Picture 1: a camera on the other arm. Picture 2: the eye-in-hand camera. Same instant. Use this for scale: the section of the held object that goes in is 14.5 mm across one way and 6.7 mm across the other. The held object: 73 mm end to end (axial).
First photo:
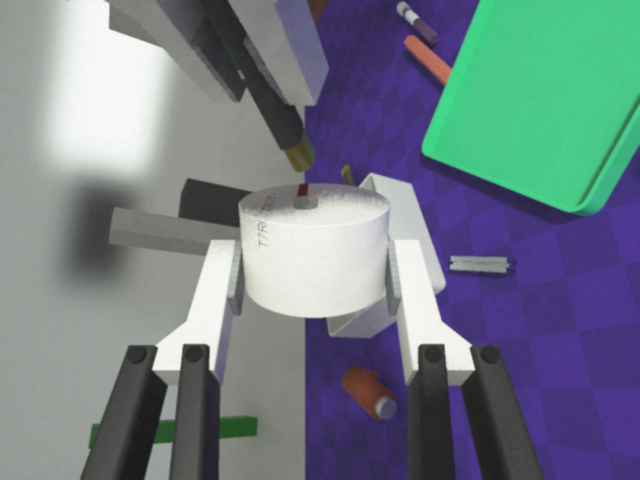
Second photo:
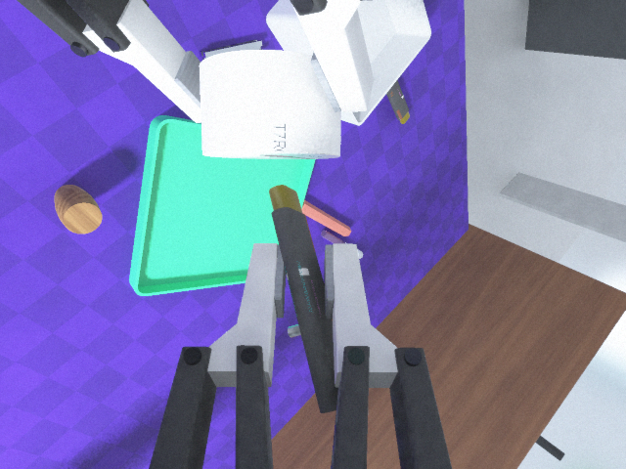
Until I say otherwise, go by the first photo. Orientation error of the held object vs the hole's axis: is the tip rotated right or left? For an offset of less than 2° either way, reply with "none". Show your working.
Tip at [305, 160]
30 mm back along its center line: [257, 67]
If it were straight, that would be at [303, 55]
The difference has a component of 45.2 px left
At about 3.61 px/mm, that's 45.2 / 3.61 = 12.5 mm
Its back end leans asin(12.5 / 30) = 25° that way, so its tip points right
=> right
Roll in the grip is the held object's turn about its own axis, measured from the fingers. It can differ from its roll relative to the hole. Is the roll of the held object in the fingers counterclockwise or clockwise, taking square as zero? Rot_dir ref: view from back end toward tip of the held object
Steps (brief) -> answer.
Across its tip, its midline runs from [296, 164] to [314, 157]
Square in the fingers, that would run from [297, 162] to [313, 159]
So it's rolled about 25° counterclockwise
=> counterclockwise
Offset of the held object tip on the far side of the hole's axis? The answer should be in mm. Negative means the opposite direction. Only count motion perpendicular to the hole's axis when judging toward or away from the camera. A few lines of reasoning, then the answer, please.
The first photo: tip at [305, 160], hole at [305, 202]
The second photo: tip at [283, 191], hole at [276, 156]
Let g be the gap along the axis, d the offset away from the first photo's camera, and s the offset to the right in the first photo
s ≈ 0.1 mm
In the first photo it looks 12.9 mm out along the axis: 0.96 g + 0.28 d = 12.9
In the second photo it looks 2.2 mm across the axis (right is positive): 0.55 d - 0.83 s = 2.2
Solving: g = 12.2 mm, d = 4.2 mm
=> 4.2
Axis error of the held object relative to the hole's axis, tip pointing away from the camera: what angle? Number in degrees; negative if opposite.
14
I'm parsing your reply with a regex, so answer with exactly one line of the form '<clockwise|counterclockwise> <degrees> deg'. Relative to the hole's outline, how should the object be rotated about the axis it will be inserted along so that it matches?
counterclockwise 4 deg
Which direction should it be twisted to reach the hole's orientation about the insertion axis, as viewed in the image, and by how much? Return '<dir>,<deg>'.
counterclockwise,4
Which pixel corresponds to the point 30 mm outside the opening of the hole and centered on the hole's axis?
[304, 101]
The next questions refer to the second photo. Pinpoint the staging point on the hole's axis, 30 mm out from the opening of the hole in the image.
[277, 241]
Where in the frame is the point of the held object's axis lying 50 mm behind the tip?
[318, 329]
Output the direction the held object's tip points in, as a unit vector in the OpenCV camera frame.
[-0.25, -0.93, 0.26]
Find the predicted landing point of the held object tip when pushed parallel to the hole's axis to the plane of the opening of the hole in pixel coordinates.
[282, 156]
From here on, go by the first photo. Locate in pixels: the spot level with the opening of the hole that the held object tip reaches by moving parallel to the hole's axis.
[305, 198]
